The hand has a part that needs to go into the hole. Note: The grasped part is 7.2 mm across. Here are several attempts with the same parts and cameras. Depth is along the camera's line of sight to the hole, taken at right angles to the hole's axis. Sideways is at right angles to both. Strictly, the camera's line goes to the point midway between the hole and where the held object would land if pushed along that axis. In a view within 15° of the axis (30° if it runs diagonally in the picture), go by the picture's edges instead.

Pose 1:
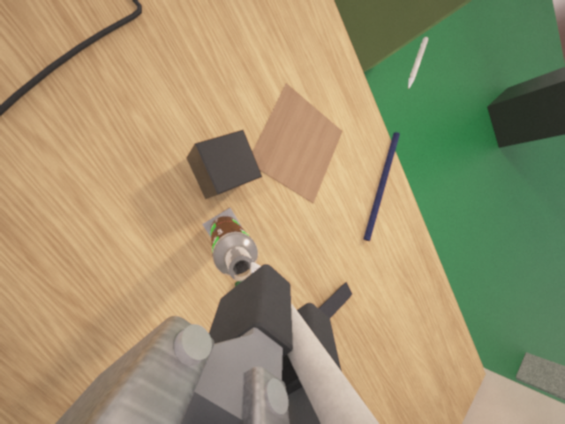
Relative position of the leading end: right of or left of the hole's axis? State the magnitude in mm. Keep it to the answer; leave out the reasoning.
Right, 5 mm
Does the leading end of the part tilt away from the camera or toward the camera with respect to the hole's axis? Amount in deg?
0°
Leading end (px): [252, 263]
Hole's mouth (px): [241, 268]
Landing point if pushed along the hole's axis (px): [252, 263]

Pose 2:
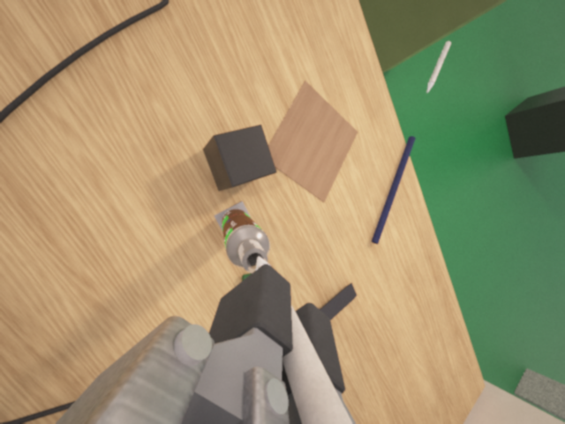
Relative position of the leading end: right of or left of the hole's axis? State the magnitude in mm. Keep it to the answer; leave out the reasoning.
Right, 2 mm
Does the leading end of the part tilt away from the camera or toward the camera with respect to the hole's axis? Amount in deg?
Toward, 1°
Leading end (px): [258, 258]
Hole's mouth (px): [255, 260]
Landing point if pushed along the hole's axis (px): [258, 257]

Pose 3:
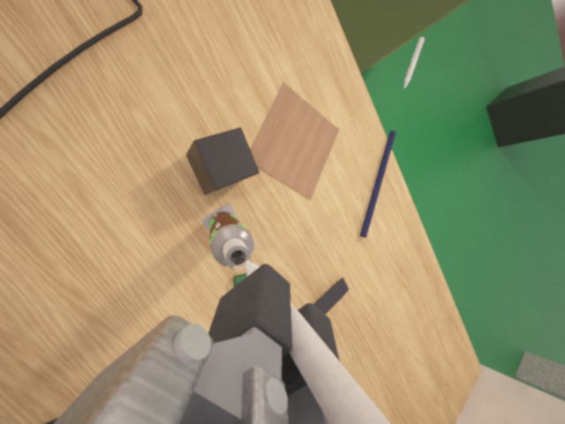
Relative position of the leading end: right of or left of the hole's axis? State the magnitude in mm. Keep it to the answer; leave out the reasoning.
Right, 3 mm
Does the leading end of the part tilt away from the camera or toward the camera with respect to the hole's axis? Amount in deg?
Toward, 2°
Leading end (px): [247, 262]
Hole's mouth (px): [238, 257]
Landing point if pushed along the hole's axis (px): [245, 258]

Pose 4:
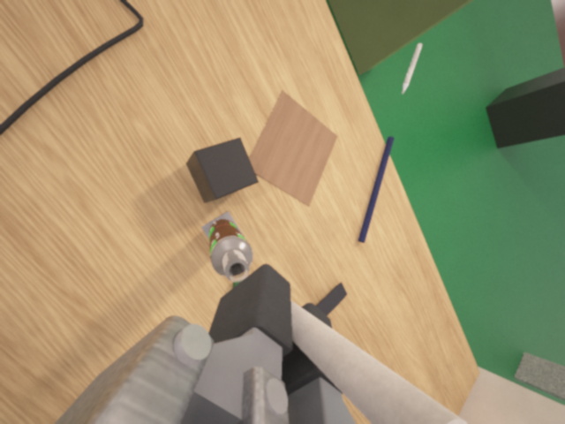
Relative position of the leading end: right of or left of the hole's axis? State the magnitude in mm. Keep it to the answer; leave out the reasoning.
Right, 2 mm
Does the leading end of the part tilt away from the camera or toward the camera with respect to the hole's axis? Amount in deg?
Away, 6°
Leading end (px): [244, 278]
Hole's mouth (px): [237, 270]
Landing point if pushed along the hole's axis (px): [241, 270]

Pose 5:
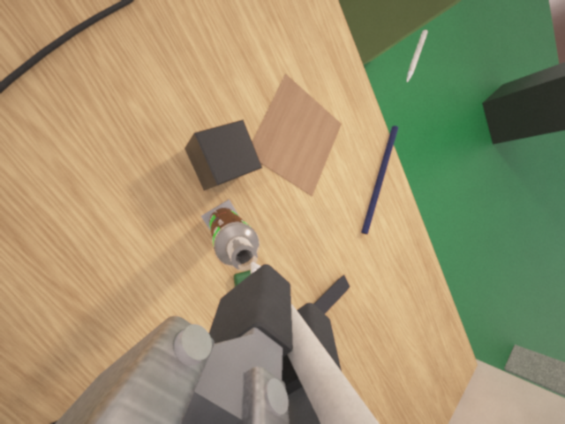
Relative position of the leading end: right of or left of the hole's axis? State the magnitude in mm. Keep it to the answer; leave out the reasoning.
Right, 2 mm
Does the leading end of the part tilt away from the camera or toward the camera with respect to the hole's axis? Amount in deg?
Away, 2°
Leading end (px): [252, 263]
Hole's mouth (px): [244, 257]
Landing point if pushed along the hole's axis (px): [252, 263]
